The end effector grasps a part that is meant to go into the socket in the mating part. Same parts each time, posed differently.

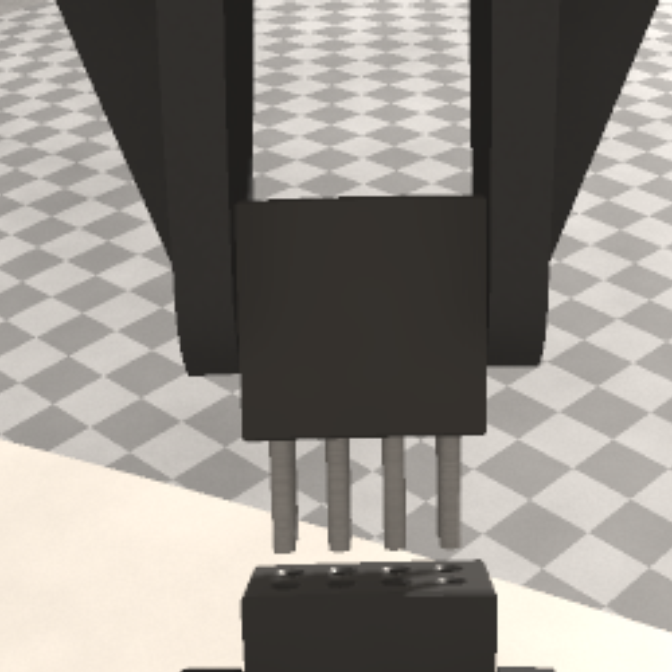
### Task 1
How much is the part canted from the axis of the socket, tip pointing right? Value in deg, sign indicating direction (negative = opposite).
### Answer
0
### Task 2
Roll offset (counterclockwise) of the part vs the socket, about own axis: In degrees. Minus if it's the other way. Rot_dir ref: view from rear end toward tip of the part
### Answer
0
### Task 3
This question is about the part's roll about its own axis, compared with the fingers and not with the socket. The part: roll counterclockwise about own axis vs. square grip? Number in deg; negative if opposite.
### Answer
0
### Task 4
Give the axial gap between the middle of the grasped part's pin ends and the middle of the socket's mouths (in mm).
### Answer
3.2 mm

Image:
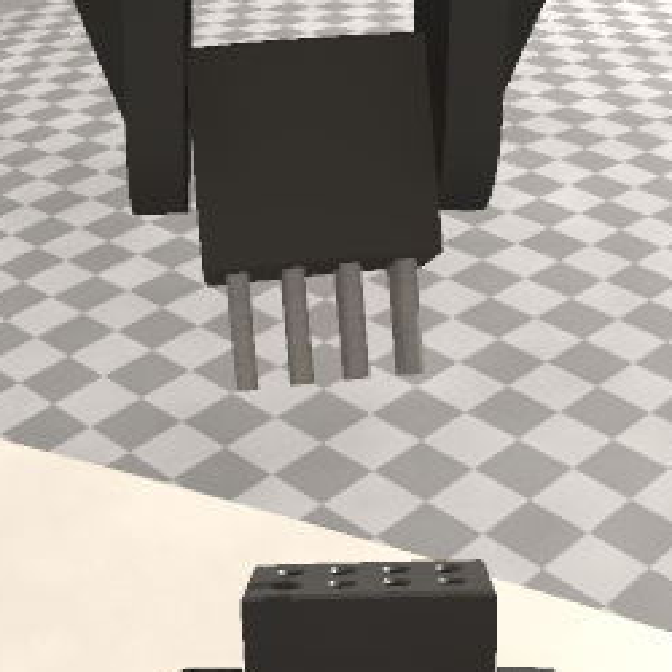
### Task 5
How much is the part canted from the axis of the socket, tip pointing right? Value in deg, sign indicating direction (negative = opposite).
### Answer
+4
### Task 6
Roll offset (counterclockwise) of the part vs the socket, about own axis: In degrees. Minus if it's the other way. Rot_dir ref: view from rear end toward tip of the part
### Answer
+7
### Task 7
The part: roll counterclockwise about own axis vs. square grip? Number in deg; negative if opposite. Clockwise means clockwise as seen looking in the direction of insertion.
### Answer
0
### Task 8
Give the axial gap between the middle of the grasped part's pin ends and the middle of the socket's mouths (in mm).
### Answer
18.4 mm

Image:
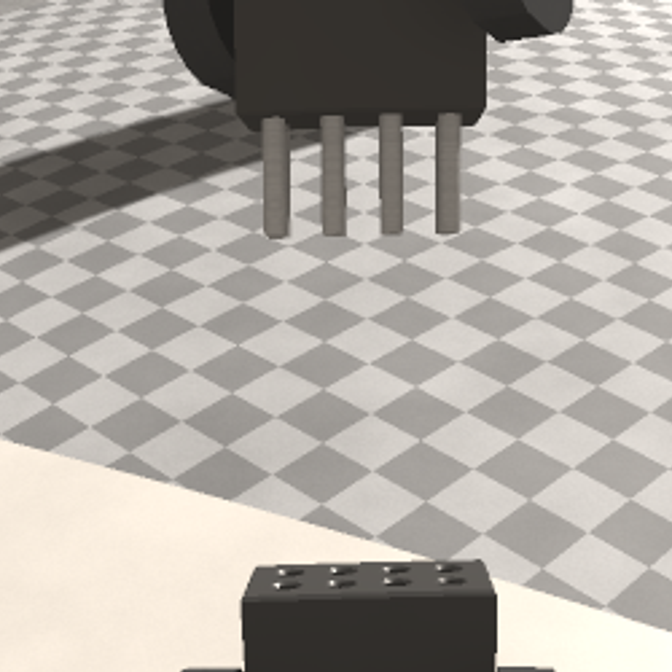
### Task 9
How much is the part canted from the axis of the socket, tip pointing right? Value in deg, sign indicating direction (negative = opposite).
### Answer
0
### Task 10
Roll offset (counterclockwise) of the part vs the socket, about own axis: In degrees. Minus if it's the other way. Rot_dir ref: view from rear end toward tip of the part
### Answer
0
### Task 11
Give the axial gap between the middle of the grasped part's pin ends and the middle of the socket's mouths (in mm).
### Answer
32.0 mm

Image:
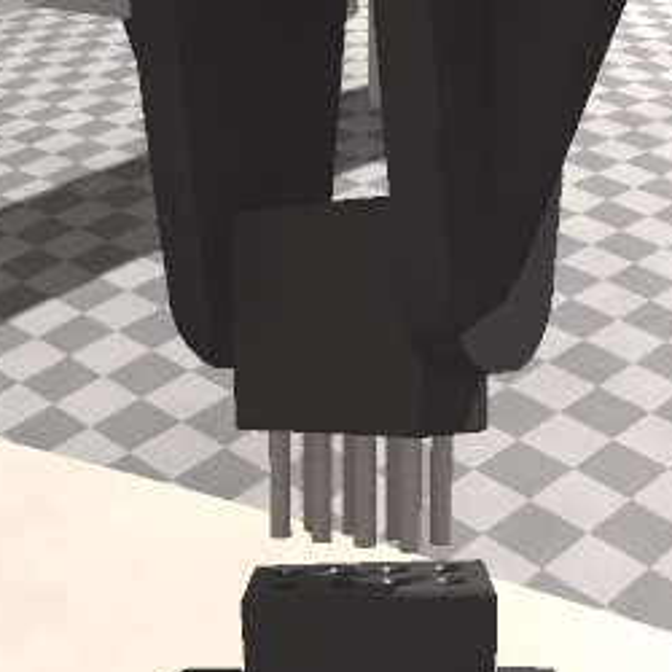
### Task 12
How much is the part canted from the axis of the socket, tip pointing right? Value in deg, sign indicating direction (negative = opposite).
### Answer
-1
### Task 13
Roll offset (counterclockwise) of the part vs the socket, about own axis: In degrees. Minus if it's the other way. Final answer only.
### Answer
-36
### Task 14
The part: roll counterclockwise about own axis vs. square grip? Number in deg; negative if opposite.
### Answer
0
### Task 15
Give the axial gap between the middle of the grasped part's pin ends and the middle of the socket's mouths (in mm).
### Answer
3.0 mm

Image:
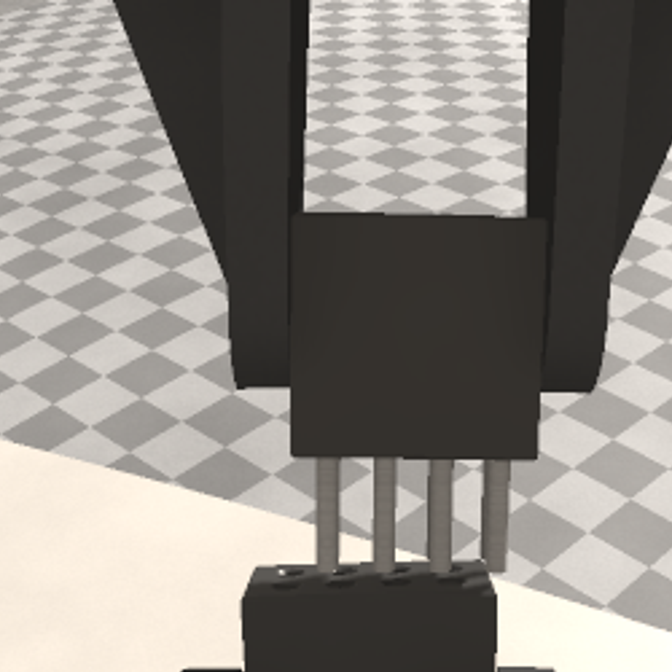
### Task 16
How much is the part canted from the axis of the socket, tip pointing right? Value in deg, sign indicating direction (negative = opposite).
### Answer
-2
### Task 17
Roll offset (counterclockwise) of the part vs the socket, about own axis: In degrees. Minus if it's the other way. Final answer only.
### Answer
0
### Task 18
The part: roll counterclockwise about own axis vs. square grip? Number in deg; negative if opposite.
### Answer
0
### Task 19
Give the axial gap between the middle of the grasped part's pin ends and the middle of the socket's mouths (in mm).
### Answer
1.6 mm

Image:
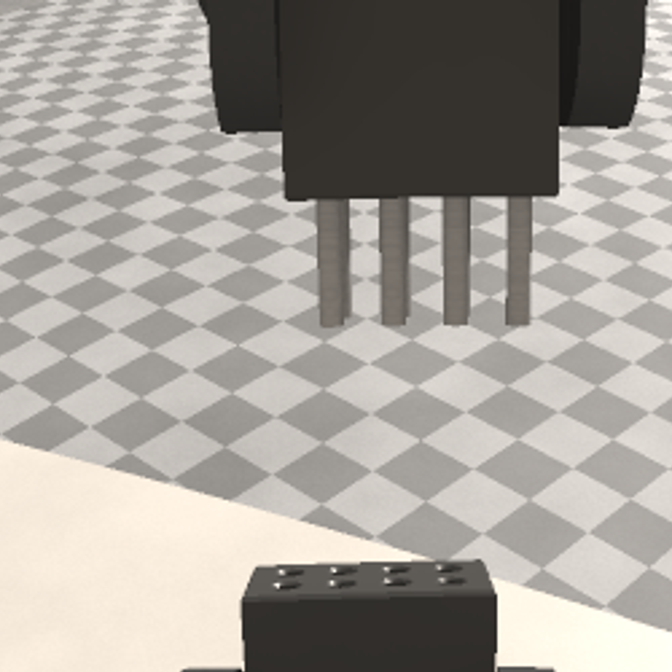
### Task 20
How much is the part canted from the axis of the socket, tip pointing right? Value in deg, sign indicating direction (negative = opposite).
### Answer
0
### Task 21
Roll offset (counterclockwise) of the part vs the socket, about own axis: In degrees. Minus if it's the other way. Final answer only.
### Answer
-7
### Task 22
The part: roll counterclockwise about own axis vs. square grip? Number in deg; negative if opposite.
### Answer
-7
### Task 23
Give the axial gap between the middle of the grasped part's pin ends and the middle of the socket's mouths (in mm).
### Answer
24.2 mm

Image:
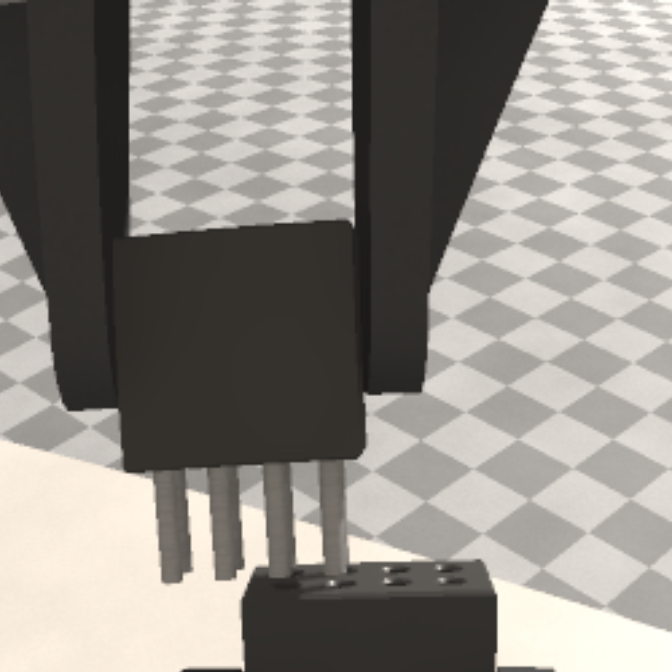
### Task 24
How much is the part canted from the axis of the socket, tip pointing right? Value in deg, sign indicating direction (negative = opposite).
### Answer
+1
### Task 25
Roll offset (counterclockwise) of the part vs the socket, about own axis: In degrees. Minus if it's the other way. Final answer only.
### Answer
-2
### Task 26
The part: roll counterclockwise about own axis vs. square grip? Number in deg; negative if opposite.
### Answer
-7
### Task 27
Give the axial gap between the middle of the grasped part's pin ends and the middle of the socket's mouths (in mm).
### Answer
0.8 mm

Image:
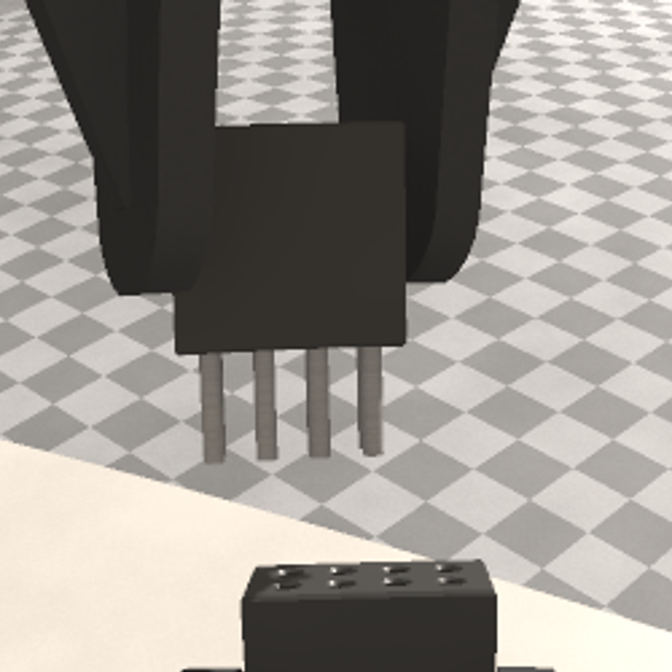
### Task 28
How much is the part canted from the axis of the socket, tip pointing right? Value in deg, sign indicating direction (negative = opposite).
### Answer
0
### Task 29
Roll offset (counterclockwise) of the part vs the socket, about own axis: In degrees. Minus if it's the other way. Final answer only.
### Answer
+5
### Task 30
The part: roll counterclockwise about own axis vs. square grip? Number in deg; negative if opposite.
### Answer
-24
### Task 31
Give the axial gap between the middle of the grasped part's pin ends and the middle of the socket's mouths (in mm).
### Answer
10.9 mm
